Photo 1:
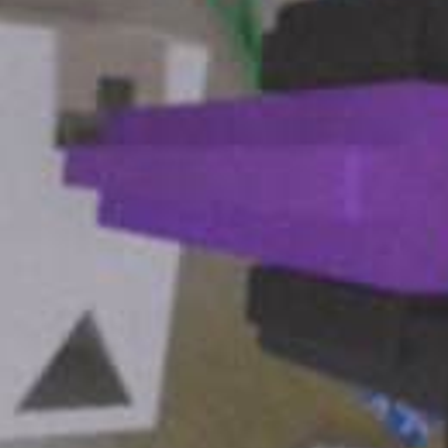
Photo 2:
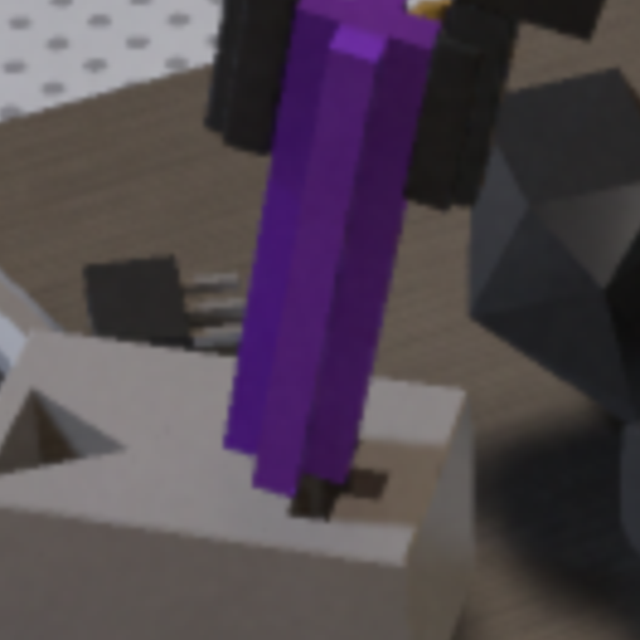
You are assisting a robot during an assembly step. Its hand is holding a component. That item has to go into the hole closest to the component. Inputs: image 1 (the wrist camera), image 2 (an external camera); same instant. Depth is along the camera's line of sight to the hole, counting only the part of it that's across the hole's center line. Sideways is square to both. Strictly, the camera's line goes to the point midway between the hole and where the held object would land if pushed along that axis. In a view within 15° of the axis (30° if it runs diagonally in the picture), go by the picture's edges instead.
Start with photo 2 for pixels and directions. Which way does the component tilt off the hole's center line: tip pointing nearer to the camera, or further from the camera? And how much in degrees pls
Further, 3°

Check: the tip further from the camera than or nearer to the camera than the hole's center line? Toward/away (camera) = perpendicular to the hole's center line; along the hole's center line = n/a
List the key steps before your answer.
Photo 2: tip at [288, 452], hole at [323, 477]
Photo 1: tip at [117, 169], hole at [111, 133]
Let g be the gap along the axis, d the offset away from photo 2's camera, and s the offset to the right in photo 2
s ≈ -5.3 mm
In photo 2 it looks 4.3 mm out along the axis: 0.76 g + 0.65 d = 4.3
In photo 1 it looks 4.0 mm out along the axis: 0.38 g - 0.7 d - 0.6 s = 4.0
Solving: g = 4.5 mm, d = 1.3 mm
=> Further

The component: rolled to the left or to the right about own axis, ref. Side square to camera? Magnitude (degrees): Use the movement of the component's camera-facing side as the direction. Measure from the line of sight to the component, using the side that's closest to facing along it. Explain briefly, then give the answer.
Across its tip, its midline runs from [227, 434] to [349, 470]
Square to the camera, that would run from [225, 440] to [351, 464]
So it's rolled about 8° to the left
=> Left, 8°

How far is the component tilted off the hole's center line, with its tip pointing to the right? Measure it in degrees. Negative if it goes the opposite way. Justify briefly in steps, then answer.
Tip at [288, 452]
50 mm back along its center line: [334, 210]
If it were straight, that would be at [271, 197]
The difference has a component of 62.2 px to the right
At about 6.66 px/mm, that's 62.2 / 6.66 = 9.3 mm
Its tail end leans asin(9.3 / 50) = 11° that way, so its tip points to the left
=> -11
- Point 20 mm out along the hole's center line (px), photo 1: [153, 156]
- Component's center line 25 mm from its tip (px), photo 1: [176, 172]
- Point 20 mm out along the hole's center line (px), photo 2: [317, 380]
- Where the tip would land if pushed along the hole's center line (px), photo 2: [290, 474]
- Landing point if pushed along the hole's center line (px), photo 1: [109, 163]

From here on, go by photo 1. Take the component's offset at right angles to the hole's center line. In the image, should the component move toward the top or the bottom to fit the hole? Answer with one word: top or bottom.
top

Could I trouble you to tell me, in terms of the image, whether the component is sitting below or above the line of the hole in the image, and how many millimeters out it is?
Below, 4.8 mm
